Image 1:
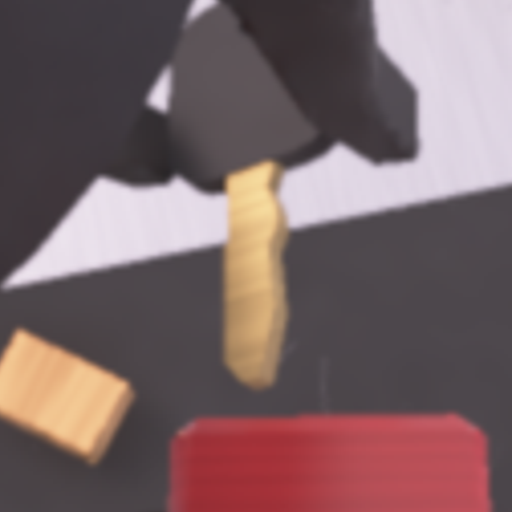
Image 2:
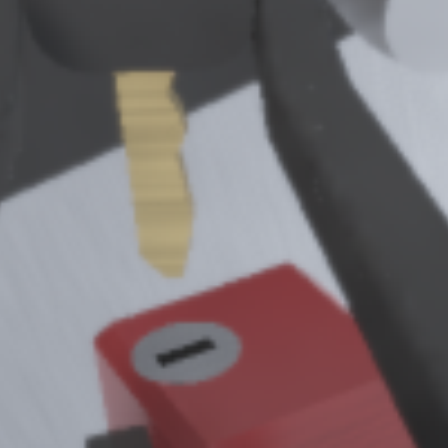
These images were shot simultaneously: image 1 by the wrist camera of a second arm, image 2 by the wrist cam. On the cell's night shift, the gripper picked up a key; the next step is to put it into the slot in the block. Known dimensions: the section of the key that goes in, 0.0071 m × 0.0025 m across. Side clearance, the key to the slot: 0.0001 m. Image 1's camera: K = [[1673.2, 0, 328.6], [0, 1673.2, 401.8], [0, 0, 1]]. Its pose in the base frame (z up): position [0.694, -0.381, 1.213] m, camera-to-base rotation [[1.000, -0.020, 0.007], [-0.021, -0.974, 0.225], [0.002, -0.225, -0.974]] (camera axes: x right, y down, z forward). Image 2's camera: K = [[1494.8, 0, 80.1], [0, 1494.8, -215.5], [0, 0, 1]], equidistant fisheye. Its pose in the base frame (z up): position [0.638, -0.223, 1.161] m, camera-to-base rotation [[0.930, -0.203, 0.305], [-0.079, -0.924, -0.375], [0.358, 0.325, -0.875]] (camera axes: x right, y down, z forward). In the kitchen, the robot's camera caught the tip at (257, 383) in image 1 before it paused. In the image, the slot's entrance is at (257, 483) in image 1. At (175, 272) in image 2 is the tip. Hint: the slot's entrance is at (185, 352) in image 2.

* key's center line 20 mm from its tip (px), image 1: (258, 221)
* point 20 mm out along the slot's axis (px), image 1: (256, 312)
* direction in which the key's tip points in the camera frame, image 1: [0.01, 0.92, -0.40]
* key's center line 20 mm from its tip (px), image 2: (155, 118)
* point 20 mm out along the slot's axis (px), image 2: (166, 209)
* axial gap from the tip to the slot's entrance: 12 mm
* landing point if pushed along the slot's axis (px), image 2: (186, 352)
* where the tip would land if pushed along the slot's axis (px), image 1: (257, 483)
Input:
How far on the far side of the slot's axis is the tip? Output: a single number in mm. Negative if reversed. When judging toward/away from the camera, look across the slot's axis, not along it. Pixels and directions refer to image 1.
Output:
0
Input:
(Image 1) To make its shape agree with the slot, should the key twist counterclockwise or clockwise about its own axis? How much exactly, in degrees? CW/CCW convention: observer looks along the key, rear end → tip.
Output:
Can't tell exactly from this view: probably between 25 deg counterclockwise and 53 deg counterclockwise. I'd look again from closer, or from another side.
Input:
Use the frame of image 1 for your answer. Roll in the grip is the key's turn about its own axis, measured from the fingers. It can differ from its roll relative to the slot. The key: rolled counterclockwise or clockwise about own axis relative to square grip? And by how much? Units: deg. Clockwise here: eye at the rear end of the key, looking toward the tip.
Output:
Hard to tell from this view: probably between 37 deg clockwise and 9 deg clockwise. A closer look or another angle would help.
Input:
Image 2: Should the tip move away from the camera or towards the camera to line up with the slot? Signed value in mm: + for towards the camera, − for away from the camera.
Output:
0
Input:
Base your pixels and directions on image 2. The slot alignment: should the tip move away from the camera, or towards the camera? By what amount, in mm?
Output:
0 mm
